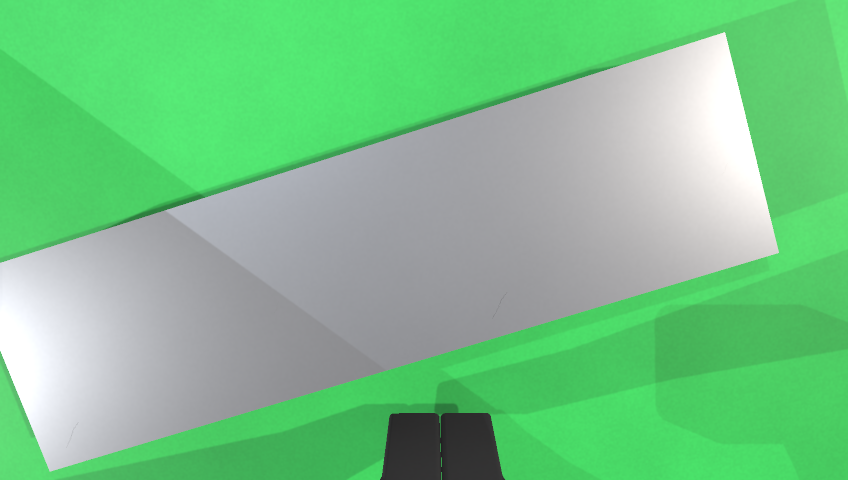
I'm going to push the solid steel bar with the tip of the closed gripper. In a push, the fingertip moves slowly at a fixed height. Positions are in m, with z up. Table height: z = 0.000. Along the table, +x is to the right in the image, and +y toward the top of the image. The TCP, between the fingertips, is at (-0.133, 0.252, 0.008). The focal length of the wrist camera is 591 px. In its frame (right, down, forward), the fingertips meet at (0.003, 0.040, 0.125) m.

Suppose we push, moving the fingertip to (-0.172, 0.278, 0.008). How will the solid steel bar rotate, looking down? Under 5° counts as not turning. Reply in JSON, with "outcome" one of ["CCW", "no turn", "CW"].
{"outcome": "CW"}

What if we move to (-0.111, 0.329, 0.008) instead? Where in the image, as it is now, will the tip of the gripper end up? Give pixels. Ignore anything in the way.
(556, 47)

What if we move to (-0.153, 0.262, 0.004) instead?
(347, 375)
